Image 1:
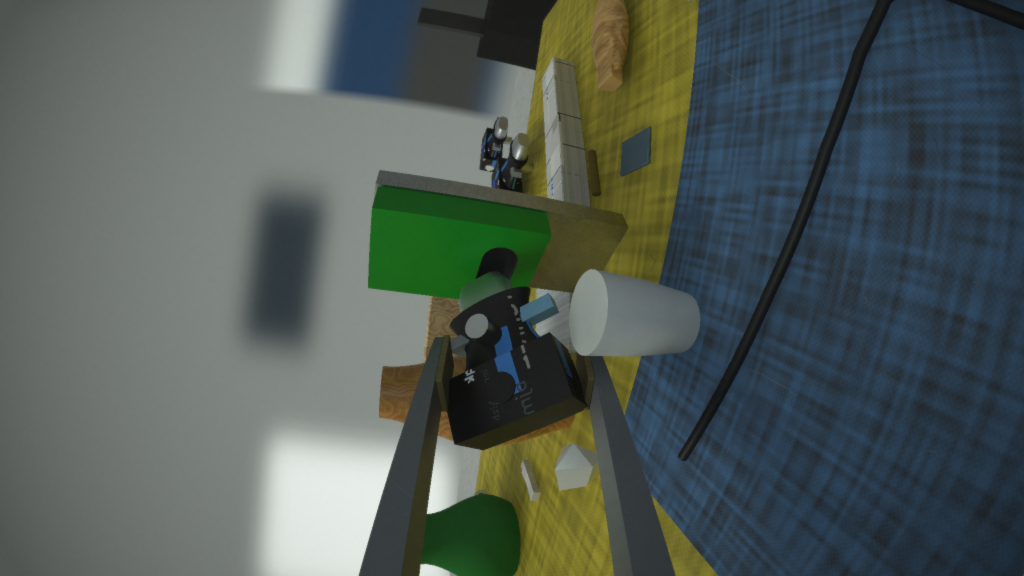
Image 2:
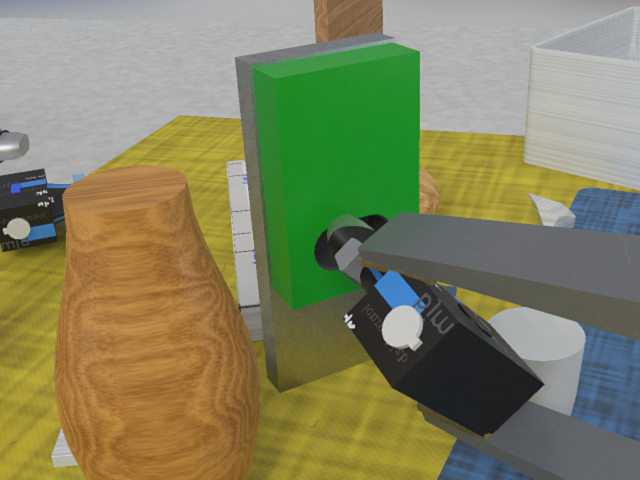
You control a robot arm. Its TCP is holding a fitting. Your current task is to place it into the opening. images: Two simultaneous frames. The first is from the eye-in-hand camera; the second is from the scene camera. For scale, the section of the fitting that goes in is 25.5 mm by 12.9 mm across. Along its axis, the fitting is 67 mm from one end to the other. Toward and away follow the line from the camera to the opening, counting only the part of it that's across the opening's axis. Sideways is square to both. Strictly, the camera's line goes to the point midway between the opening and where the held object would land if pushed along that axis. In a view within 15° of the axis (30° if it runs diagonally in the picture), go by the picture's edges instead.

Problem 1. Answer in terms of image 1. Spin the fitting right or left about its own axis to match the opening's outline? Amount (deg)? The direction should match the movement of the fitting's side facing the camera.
left, 46°
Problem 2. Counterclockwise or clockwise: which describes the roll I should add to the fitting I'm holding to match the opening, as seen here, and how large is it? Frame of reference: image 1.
Counterclockwise, 46°.
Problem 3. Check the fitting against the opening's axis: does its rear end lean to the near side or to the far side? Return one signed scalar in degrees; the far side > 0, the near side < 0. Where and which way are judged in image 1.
6
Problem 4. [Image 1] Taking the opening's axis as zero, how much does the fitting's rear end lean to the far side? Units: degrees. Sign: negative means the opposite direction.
6
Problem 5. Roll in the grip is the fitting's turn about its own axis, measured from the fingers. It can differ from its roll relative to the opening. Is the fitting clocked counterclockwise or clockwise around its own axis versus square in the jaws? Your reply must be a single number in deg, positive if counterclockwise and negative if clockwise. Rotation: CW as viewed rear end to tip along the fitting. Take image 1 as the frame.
26
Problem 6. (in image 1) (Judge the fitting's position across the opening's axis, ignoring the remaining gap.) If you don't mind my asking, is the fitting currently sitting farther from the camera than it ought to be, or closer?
farther
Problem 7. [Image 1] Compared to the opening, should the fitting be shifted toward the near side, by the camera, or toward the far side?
Toward the near side, 2 mm.
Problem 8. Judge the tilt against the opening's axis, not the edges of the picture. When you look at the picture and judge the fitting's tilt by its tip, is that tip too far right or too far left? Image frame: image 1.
The tip is too far left.
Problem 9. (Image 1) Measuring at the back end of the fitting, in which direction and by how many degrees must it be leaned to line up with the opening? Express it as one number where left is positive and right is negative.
+10°
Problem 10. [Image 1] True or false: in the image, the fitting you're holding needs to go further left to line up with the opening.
False
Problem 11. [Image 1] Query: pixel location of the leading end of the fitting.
(482, 283)
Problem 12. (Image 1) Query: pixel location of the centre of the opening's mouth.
(496, 270)
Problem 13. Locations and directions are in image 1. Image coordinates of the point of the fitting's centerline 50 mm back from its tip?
(511, 385)
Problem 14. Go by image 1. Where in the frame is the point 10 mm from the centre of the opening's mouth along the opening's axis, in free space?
(497, 286)
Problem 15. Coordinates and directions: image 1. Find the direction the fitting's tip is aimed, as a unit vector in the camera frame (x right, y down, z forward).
[-0.26, -0.79, 0.56]
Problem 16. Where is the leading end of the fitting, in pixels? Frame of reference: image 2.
(351, 235)
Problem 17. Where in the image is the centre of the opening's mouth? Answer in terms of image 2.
(353, 242)
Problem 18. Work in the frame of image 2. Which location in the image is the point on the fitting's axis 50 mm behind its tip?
(437, 340)
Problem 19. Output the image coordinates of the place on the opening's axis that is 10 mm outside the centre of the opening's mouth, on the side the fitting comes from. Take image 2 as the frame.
(369, 254)
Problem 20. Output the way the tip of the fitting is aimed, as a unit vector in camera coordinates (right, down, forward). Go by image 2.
[-0.42, -0.56, 0.71]
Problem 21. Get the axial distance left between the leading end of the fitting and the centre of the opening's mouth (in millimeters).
6 mm
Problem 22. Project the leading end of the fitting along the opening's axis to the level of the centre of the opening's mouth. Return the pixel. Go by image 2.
(342, 228)
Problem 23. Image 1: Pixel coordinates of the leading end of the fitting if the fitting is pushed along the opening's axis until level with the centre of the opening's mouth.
(481, 274)
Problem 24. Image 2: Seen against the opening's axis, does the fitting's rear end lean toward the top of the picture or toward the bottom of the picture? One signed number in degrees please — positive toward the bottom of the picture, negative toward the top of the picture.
10
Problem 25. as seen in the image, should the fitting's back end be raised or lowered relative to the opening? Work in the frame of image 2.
it should be raised.
